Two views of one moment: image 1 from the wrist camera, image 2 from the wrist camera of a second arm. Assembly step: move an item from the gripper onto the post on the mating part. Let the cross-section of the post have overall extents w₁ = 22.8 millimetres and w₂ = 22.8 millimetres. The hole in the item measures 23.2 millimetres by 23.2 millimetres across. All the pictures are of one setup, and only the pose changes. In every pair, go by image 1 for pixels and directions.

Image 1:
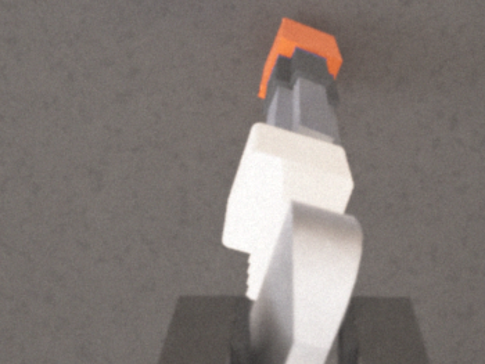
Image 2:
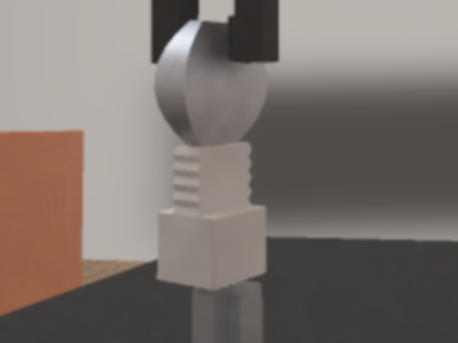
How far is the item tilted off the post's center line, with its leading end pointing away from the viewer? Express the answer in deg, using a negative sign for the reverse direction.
-2
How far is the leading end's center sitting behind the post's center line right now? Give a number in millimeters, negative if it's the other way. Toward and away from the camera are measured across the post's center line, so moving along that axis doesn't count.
+1.8
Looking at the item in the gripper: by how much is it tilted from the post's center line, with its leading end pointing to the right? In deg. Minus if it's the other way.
-2
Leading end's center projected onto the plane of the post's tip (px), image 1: (286, 172)
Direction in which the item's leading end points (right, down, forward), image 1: [-0.02, -0.26, 0.96]

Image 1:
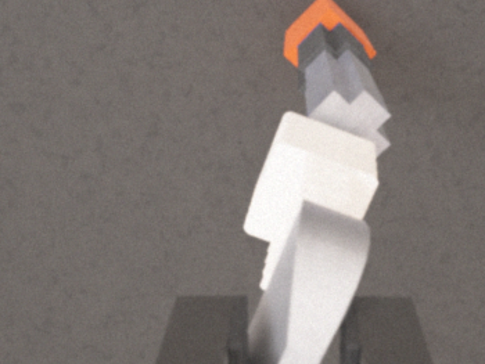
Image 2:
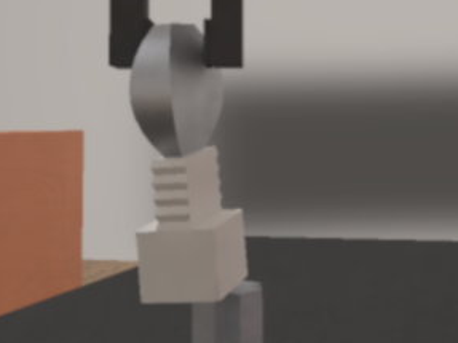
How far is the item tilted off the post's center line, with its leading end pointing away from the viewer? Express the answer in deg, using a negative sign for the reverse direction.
-4
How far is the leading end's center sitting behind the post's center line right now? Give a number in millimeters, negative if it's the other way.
+8.8
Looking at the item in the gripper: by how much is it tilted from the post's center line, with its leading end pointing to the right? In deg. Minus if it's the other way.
+5
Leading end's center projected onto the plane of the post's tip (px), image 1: (314, 164)
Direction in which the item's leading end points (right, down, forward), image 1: [0.09, -0.30, 0.95]
